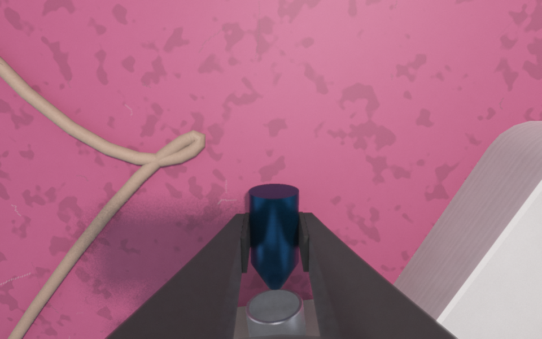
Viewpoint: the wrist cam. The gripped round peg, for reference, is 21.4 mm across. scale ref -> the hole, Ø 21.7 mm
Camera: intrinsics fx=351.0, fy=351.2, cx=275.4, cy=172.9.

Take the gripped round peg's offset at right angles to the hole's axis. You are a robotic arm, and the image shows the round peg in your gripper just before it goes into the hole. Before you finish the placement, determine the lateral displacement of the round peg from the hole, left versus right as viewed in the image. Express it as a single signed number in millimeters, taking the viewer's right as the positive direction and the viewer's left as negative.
+1.5 mm
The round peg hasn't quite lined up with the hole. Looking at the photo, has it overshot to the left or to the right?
It has overshot to the right.
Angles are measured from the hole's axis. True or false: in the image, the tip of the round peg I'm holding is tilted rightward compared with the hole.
False
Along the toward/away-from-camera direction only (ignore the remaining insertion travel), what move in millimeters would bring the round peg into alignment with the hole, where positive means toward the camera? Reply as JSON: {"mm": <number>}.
{"mm": 8.9}
